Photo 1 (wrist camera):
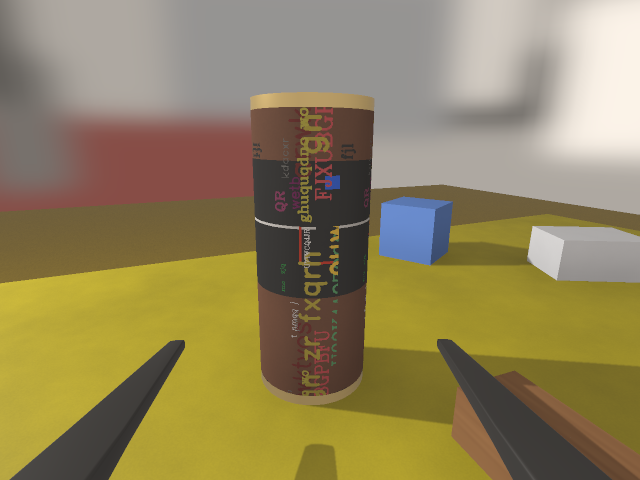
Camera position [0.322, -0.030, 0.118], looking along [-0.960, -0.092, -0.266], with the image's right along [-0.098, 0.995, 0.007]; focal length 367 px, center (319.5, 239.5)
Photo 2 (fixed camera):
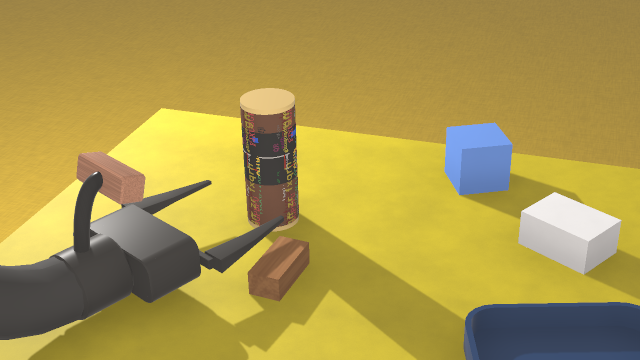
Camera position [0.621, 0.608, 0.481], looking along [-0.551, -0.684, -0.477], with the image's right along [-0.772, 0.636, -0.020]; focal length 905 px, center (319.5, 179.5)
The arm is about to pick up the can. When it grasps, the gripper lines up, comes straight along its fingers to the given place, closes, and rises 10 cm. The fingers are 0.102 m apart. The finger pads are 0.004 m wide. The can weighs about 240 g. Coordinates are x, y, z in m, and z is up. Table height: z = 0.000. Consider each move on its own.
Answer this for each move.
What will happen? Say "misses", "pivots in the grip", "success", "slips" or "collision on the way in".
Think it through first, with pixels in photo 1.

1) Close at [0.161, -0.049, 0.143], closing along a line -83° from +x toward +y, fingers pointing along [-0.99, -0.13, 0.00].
Open fingertips: [185, 72] and [437, 76]
Their height above the table: 0.143 m
Way in: clear.
Between the pads: nothing. They close 0.007 m to the side of it.
Answer: misses

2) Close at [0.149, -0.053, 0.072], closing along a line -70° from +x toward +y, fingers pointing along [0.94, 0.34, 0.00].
Open fingertips: [196, 242] and [400, 230]
Their height above the table: 0.072 m
Way in: clear.
The fingers overlap it by 0.020 m from their tips.
Width at the pads: 0.050 m
Once gripped, the pads press on it about 15° from head-on.
Weight: about 240 g
Center of mass: [312, 248]
The pads can hold that.
Answer: success

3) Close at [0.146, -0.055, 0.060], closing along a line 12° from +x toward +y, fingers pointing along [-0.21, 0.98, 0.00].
Open fingertips: [298, 231] and [313, 297]
Their height above the table: 0.060 m
Way in: clear.
The fingers overlap it by 0.023 m from their tips.
Width at the pads: 0.052 m
Once gripped, the pads press on it about 10° from head-on.
Weight: about 240 g
Center of mass: [312, 248]
The pads can hold that.
Answer: success

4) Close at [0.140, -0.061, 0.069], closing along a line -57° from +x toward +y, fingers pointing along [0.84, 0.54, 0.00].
Open fingertips: [191, 249] and [375, 227]
Their height above the table: 0.069 m
Way in: clear.
The fingers overlap it by 0.009 m from their tips.
They meet a corner or a slope.
That's too steep for friction to hold.
Answer: slips

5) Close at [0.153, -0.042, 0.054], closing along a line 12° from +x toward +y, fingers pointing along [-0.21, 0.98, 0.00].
Open fingertips: [317, 245] and [346, 325]
Their height above the table: 0.054 m
Way in: clear.
The fingers overlap it by 0.034 m from their tips.
Width at the pads: 0.052 m
Once gripped, the pads press on it head-on.
Weight: about 240 g
Center of mass: [312, 248]
The pads can hold that.
Answer: success
